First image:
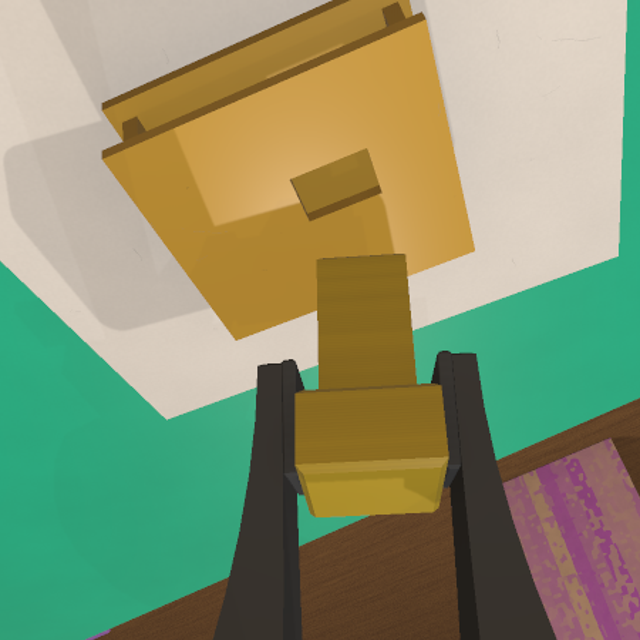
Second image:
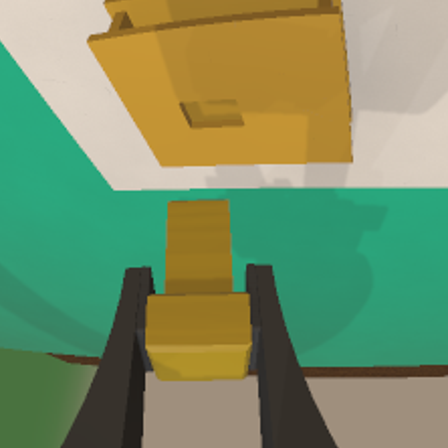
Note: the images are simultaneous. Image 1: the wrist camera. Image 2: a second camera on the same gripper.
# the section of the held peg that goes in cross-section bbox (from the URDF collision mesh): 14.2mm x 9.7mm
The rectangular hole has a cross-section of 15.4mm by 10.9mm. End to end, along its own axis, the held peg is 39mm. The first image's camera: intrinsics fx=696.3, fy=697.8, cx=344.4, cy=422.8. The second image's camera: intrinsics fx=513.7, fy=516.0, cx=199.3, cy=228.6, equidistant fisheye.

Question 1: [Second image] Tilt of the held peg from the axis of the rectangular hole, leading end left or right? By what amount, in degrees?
left, 9°

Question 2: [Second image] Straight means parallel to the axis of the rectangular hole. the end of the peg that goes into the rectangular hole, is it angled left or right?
left

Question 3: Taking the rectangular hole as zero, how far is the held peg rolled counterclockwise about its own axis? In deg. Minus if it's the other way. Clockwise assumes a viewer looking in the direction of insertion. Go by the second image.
-14

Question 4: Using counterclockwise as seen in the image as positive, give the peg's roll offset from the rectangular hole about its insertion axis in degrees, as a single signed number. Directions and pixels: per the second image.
-14

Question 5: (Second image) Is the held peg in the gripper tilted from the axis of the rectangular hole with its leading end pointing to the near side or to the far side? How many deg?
far side, 9°

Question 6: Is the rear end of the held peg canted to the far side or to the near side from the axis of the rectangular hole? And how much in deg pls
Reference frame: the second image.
near side, 9°

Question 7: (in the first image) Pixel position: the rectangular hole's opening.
[337, 186]

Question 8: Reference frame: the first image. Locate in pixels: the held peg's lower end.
[361, 271]

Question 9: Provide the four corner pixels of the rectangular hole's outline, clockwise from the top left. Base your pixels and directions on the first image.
[289, 179], [367, 147], [382, 192], [309, 221]

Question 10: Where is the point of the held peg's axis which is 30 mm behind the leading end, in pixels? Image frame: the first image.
[370, 435]

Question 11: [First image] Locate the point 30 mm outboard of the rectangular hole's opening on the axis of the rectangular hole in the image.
[370, 299]

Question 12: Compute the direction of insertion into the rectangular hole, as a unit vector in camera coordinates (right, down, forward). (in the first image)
[-0.19, -0.81, 0.55]

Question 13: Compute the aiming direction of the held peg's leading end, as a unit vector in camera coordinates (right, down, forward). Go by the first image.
[-0.03, -0.90, 0.44]

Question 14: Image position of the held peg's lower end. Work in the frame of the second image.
[199, 210]

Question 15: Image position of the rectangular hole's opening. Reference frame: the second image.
[212, 114]

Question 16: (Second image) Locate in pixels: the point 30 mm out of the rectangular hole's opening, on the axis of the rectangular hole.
[193, 214]

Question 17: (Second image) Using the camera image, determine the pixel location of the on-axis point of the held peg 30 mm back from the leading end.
[199, 326]

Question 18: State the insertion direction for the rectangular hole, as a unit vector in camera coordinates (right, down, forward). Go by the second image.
[0.16, -0.88, 0.44]

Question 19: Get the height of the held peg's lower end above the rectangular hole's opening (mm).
27 mm

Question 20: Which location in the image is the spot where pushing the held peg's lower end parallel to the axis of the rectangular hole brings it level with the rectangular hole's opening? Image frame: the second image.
[214, 122]

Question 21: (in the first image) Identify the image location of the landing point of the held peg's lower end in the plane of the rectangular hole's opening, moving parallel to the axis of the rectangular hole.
[332, 171]

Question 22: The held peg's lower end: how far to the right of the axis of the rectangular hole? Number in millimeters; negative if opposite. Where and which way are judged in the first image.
0
